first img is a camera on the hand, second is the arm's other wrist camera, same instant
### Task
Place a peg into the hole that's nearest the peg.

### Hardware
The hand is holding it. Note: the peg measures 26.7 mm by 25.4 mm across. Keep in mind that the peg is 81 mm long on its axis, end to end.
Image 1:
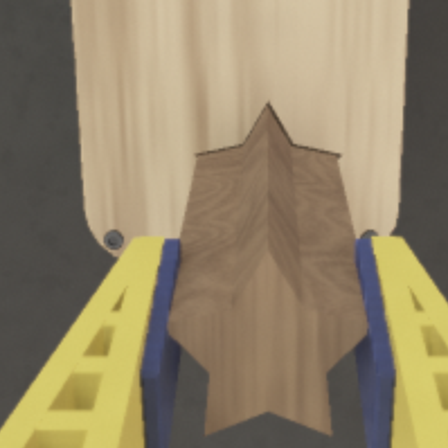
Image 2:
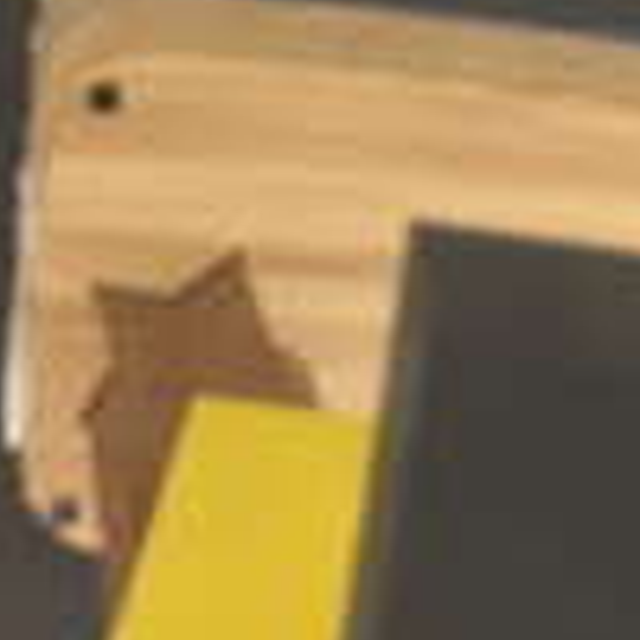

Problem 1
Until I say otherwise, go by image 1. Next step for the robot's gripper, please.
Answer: It's lined up and straight, so slide it straight in.

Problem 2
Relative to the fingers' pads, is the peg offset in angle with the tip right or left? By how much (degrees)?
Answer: Left, 0.1°
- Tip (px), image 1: (267, 178)
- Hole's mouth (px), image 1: (268, 177)
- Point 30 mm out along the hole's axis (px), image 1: (268, 226)
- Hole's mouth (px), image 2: (186, 361)
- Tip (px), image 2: (191, 364)
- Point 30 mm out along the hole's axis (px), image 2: (212, 468)
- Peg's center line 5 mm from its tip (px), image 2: (194, 380)
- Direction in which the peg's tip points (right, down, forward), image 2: [-0.12, -0.50, 0.86]
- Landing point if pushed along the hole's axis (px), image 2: (189, 359)
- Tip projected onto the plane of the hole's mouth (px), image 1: (267, 176)
